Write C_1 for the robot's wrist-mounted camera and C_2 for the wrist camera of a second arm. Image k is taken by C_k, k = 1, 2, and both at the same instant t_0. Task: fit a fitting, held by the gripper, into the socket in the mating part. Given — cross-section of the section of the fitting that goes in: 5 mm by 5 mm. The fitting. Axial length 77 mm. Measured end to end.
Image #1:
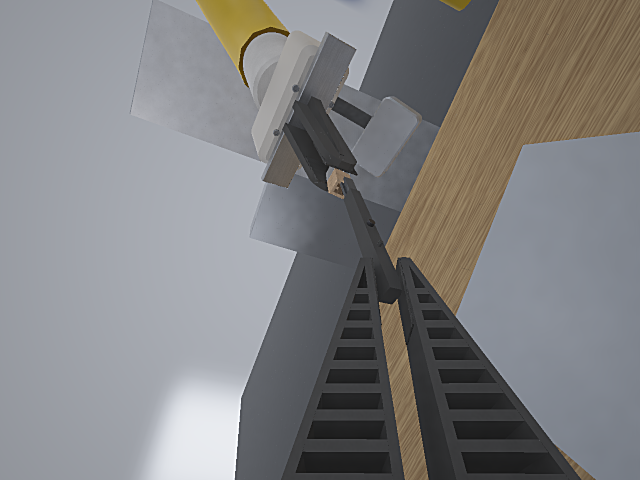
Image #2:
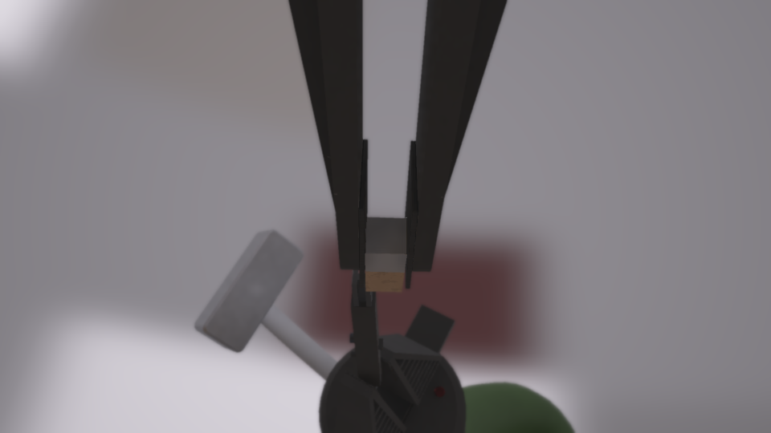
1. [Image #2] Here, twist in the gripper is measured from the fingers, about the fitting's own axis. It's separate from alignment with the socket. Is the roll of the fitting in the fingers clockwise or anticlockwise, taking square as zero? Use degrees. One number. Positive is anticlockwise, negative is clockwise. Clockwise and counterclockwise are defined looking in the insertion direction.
-26.9
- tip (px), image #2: (361, 276)
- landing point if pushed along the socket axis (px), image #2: (361, 274)
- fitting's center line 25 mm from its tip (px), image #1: (357, 210)
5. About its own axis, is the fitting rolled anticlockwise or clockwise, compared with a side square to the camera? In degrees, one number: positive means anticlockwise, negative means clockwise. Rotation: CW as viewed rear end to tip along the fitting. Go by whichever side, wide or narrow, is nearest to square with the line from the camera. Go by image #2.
8.4
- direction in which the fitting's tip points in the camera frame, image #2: [-0.01, -0.58, -0.81]
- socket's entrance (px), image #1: (340, 189)
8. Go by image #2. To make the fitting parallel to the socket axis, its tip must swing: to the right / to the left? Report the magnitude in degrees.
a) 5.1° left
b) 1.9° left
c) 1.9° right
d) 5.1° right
c
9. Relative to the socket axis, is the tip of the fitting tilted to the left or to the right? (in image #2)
left
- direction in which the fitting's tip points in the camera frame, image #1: [-0.16, -0.66, 0.74]
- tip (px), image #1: (346, 181)
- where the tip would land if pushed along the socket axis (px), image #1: (345, 180)
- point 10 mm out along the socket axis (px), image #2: (383, 289)
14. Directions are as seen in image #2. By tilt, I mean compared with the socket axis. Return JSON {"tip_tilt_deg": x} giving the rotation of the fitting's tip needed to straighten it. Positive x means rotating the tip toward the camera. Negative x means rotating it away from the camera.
{"tip_tilt_deg": 7.6}
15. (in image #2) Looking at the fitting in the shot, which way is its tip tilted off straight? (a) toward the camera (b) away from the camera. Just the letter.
b
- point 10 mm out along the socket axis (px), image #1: (342, 198)
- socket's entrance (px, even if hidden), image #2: (384, 275)
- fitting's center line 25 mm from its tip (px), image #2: (365, 317)
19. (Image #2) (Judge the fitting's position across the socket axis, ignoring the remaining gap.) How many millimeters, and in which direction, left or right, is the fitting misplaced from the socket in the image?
6.0 mm, left
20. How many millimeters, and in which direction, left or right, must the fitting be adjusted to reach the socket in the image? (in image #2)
6.0 mm, right
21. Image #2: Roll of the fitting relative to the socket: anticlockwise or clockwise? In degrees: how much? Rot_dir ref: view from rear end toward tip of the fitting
1.7° anticlockwise
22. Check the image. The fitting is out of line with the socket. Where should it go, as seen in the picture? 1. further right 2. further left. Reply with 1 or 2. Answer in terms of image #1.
2
